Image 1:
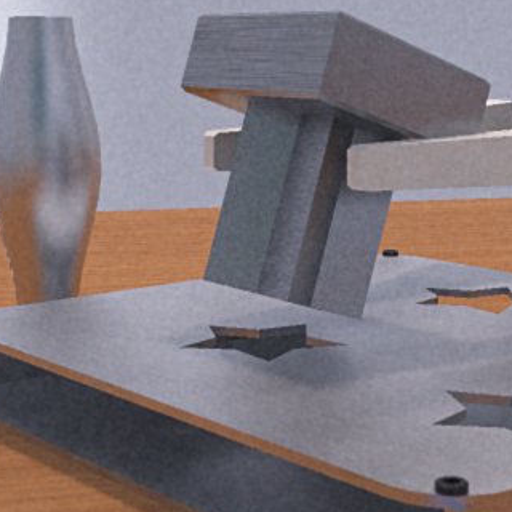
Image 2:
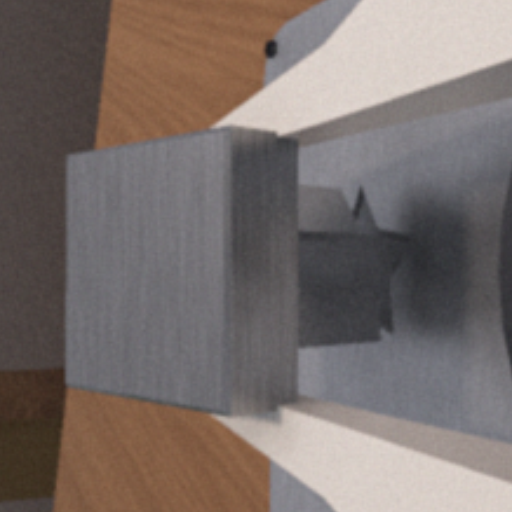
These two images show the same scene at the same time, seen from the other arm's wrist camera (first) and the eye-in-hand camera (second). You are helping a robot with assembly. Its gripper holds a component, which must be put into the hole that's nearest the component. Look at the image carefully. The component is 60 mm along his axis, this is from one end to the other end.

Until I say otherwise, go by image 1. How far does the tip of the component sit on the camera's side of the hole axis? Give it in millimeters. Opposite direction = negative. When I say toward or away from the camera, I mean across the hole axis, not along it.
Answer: -2
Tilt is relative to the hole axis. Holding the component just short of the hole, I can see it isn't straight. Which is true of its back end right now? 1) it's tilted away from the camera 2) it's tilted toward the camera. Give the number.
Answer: 1
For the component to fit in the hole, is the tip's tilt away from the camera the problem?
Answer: No
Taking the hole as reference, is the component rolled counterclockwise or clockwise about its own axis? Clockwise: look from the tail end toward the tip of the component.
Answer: clockwise
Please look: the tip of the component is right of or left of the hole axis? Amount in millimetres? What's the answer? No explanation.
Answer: right, 4 mm
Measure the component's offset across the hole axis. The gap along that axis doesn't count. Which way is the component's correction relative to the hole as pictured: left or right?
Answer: Left
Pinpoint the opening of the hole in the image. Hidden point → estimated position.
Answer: (262, 340)
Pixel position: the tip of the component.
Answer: (280, 299)
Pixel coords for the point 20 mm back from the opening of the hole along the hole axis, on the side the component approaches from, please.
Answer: (262, 254)
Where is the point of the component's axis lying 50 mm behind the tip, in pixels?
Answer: (333, 89)
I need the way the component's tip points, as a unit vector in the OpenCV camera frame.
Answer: [-0.25, 0.97, -0.03]
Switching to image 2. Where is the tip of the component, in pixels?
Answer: (340, 271)
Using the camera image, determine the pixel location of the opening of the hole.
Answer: (362, 267)
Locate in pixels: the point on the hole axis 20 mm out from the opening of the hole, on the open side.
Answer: (289, 267)
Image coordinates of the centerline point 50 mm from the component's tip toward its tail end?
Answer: (177, 271)
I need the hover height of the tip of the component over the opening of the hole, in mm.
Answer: 9 mm
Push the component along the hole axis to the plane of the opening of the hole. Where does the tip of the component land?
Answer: (373, 271)
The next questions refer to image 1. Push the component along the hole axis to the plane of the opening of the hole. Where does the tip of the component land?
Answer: (279, 338)
